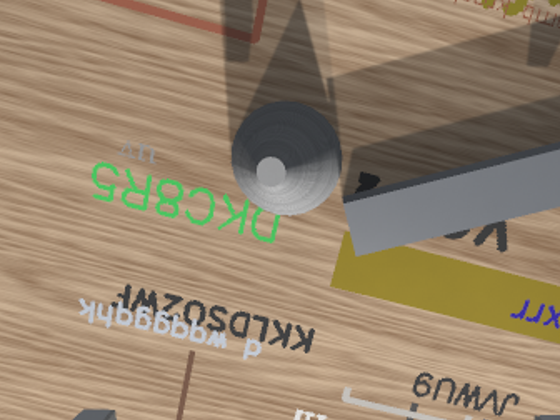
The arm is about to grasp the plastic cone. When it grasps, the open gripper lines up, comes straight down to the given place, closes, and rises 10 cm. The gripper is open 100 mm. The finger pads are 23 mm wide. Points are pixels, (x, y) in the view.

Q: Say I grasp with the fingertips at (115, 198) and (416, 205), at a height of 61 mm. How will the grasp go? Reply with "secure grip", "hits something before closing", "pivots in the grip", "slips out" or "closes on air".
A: secure grip
